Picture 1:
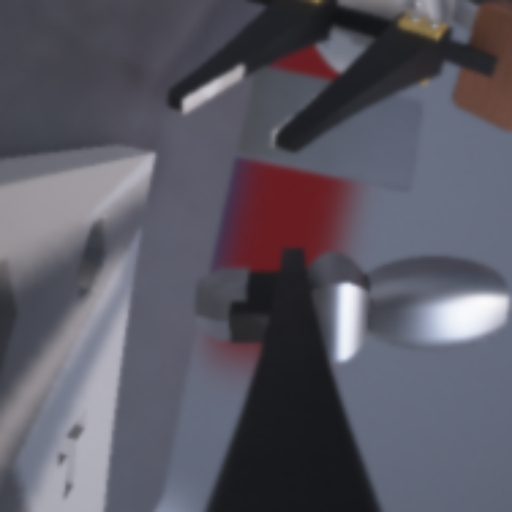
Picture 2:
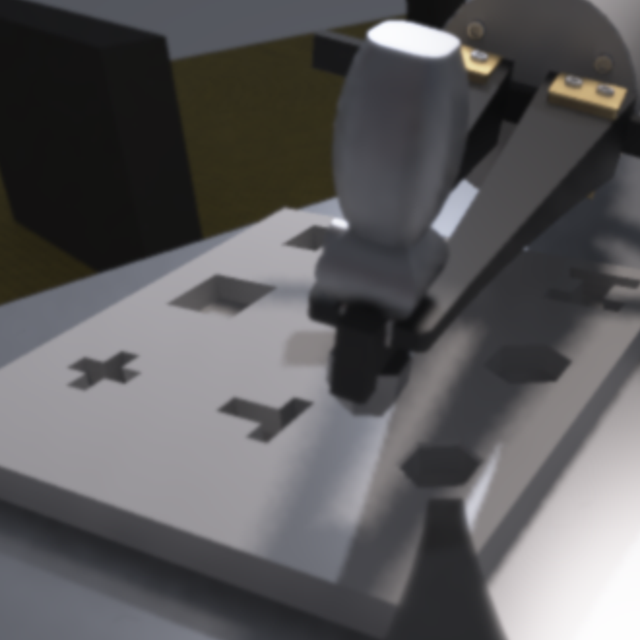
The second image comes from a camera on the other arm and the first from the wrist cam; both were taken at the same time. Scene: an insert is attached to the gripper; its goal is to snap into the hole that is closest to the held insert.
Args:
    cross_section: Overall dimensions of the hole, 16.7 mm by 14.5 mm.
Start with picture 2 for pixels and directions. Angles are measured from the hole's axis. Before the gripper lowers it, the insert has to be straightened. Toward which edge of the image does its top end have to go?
Left

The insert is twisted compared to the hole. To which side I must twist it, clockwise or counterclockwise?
Clockwise

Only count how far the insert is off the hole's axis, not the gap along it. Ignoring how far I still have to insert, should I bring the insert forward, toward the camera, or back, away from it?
I should bring it back.

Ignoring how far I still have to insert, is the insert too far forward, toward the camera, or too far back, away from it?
It's too far forward.

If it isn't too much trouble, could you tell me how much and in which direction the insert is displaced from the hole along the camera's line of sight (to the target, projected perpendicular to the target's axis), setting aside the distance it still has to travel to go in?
7.1 mm toward the camera

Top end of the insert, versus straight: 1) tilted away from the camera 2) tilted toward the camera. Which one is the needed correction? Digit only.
1

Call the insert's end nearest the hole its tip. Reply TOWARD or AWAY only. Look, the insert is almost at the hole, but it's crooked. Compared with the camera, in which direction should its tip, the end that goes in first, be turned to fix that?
TOWARD

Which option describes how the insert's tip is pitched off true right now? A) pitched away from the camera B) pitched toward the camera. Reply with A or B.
A

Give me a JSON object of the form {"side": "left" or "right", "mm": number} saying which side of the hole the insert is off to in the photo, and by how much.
{"side": "left", "mm": 13.6}
